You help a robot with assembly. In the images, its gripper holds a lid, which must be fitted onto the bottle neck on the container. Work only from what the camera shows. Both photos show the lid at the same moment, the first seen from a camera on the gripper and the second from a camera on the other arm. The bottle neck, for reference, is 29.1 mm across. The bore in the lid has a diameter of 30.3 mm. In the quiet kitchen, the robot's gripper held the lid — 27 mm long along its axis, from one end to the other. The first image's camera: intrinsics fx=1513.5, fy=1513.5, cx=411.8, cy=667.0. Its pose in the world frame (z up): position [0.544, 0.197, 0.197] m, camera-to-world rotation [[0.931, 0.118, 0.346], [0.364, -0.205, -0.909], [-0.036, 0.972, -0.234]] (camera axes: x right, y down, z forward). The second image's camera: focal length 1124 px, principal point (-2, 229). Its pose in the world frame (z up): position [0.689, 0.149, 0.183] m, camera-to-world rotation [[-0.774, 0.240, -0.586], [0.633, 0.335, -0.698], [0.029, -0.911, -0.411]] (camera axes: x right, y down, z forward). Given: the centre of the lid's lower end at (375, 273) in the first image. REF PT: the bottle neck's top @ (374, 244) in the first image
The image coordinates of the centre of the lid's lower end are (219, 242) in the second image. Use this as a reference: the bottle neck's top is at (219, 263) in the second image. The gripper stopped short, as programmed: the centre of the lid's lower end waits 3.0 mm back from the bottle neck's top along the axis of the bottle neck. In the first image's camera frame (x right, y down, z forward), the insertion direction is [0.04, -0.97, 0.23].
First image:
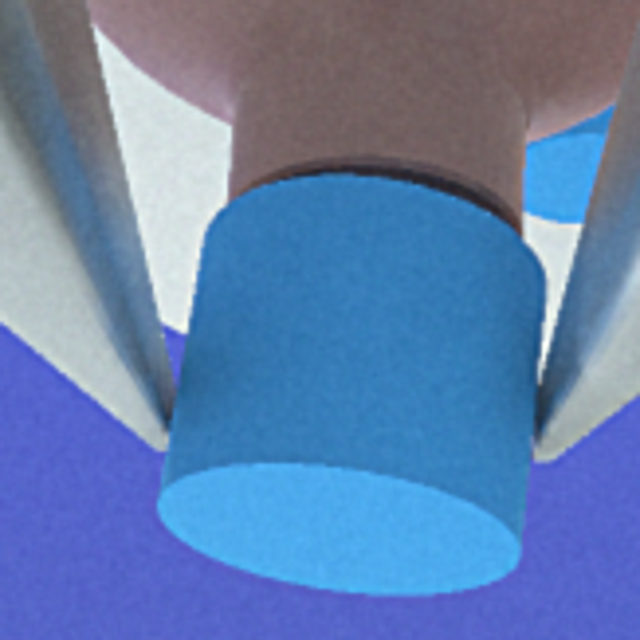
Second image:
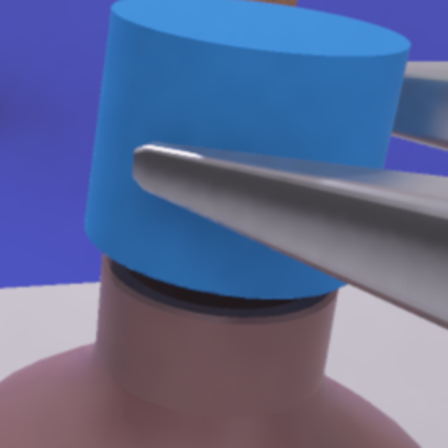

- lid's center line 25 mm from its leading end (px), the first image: (342, 513)
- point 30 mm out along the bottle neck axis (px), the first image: (360, 537)
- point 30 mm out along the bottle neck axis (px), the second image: (248, 26)
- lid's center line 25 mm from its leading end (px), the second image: (254, 42)
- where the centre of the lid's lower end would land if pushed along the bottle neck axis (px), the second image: (217, 264)
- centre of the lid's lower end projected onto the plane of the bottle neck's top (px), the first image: (376, 245)
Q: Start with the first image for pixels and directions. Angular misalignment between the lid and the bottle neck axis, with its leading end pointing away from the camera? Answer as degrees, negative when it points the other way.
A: 1
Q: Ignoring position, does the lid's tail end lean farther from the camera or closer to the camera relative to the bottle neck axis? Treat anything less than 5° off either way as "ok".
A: ok
